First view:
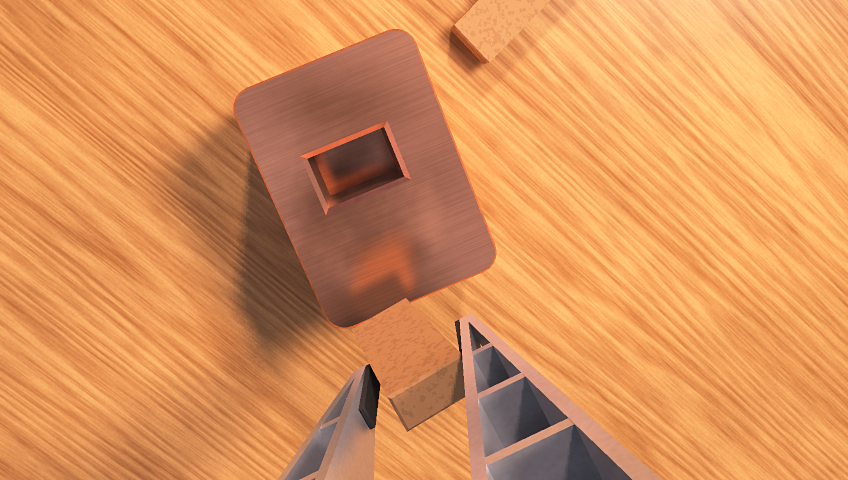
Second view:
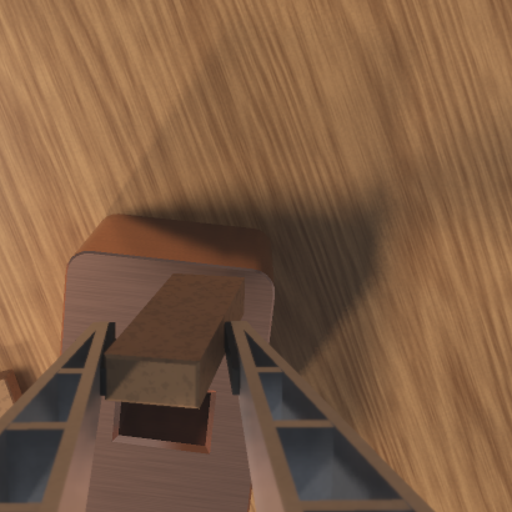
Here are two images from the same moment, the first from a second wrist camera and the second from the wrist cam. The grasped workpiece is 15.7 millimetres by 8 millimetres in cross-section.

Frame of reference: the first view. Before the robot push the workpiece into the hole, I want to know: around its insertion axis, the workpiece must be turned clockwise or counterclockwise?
Clockwise

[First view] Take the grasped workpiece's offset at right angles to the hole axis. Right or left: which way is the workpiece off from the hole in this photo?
It's off to the right.

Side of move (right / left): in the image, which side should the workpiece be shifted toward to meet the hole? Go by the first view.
Left

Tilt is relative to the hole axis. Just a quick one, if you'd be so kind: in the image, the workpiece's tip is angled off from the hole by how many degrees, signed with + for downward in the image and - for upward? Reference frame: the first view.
+2.5°

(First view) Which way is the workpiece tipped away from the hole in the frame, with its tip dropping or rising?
dropping

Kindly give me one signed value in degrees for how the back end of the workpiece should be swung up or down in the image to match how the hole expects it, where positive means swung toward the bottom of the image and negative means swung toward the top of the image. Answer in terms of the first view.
+2.5°

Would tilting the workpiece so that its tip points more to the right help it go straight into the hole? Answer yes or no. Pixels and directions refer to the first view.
yes

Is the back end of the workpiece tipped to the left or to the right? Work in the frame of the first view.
right

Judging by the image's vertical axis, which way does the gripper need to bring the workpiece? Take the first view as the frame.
Up
